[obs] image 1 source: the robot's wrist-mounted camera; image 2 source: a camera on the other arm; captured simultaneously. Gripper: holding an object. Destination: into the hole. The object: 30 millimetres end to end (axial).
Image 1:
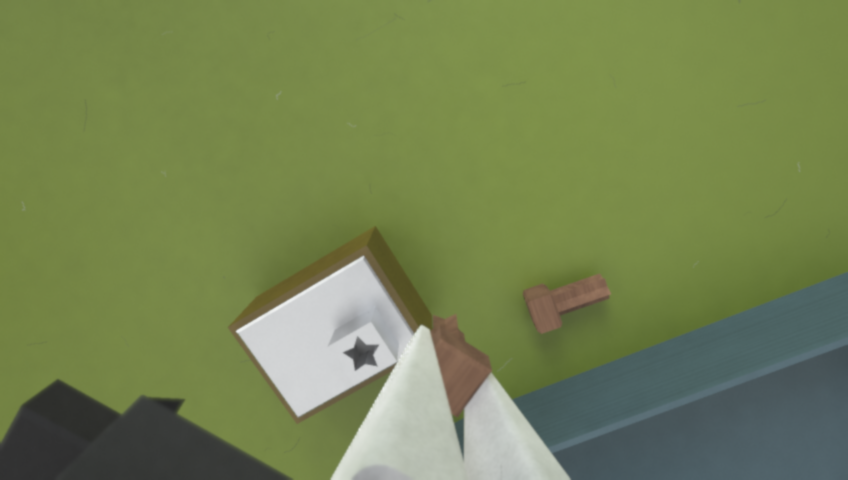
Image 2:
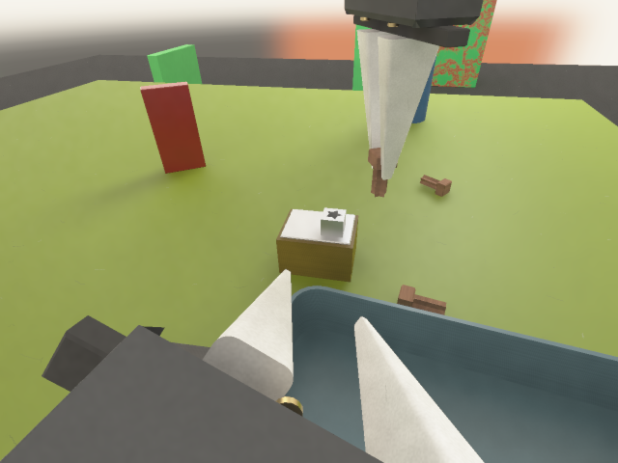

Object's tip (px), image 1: (445, 329)
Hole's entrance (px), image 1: (362, 354)
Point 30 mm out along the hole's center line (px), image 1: (349, 403)
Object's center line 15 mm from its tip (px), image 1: (447, 352)
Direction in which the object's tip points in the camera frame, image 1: [0.01, -0.22, 0.98]
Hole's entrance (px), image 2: (333, 214)
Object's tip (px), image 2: (378, 194)
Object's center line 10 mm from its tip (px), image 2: (380, 180)
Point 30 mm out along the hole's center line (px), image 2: (334, 176)
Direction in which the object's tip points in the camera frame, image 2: [0.02, 0.81, 0.59]
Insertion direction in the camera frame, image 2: [0.02, 0.81, 0.59]
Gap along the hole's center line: 19 mm
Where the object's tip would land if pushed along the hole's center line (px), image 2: (376, 217)
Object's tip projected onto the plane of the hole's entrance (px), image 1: (443, 305)
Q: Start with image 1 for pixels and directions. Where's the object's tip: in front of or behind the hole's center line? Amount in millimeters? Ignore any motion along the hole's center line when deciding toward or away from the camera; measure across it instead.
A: In front, 19 mm
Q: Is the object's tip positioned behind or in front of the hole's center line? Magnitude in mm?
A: In front, 19 mm
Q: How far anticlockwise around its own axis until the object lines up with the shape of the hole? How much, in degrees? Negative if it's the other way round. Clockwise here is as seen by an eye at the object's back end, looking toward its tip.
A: -25.7
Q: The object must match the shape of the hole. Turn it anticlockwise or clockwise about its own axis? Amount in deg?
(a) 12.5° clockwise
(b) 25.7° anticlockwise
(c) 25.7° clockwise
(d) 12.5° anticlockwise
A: c
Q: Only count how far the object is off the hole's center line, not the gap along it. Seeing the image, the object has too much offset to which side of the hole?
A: The right
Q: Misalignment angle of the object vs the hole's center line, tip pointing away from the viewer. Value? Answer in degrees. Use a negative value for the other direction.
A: 0.0
